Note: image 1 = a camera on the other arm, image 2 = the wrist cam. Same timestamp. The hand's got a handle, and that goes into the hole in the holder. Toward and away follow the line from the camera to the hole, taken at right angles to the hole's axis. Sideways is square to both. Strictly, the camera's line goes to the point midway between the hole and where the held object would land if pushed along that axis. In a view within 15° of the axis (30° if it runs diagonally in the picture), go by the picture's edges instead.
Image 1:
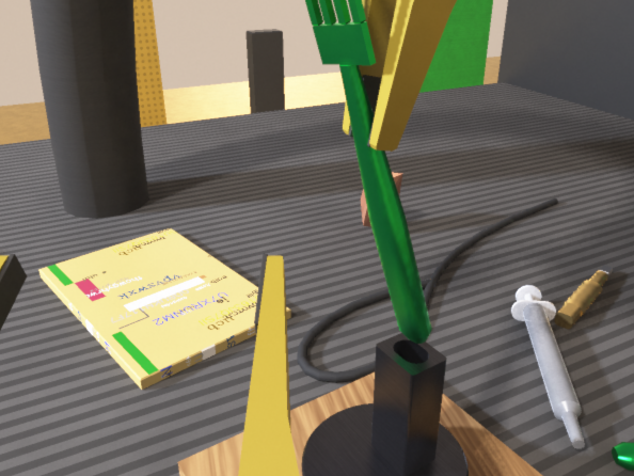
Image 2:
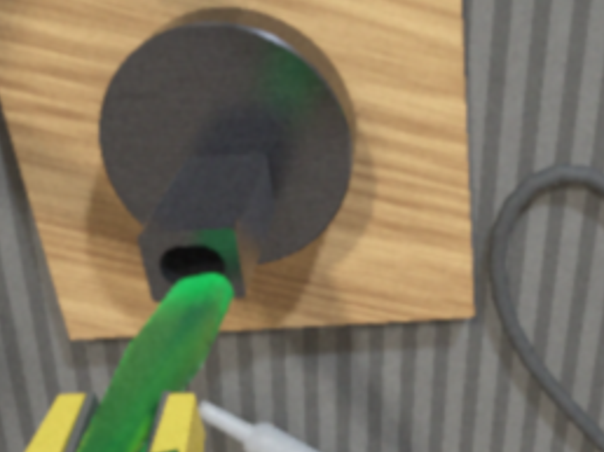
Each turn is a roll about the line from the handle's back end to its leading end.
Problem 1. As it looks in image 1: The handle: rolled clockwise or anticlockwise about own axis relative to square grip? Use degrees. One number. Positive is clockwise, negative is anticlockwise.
-11
